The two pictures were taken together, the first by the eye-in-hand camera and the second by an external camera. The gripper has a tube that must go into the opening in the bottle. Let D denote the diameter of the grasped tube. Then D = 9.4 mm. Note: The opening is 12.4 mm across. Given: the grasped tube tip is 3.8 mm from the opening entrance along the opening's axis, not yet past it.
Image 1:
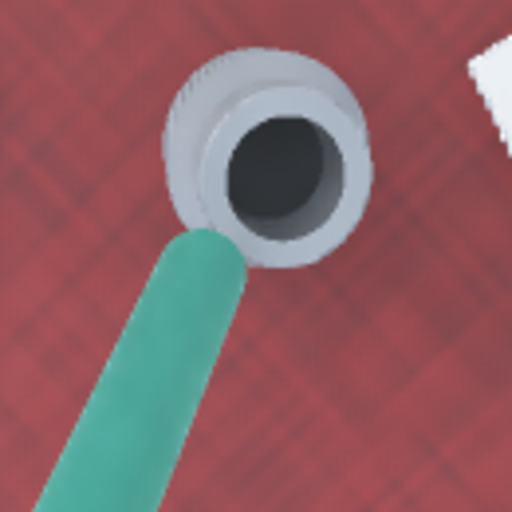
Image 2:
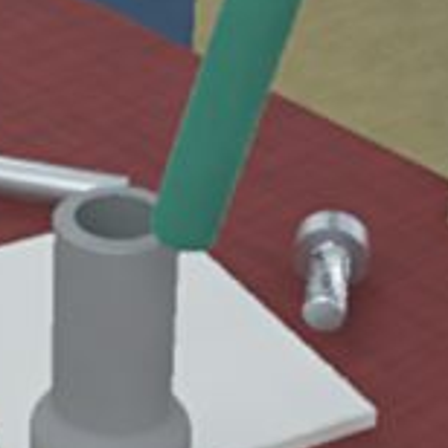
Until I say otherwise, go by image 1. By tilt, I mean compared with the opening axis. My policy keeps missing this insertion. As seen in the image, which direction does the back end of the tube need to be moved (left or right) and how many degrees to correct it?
Right, 9 degrees

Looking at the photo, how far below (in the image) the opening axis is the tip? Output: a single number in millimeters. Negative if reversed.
9.2

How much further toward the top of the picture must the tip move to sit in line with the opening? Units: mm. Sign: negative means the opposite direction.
9.2

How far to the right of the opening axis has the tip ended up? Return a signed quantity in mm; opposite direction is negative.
-8.4

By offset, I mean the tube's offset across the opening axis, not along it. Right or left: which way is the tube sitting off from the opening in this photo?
left

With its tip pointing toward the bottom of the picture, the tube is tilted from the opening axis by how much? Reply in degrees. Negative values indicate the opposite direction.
-12
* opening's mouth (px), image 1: (285, 179)
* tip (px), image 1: (201, 274)
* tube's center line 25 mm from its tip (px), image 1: (164, 357)
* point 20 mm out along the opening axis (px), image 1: (297, 191)
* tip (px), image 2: (182, 229)
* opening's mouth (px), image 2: (117, 216)
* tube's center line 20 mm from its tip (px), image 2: (221, 117)
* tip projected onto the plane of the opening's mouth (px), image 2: (181, 252)
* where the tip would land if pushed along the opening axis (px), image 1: (200, 270)
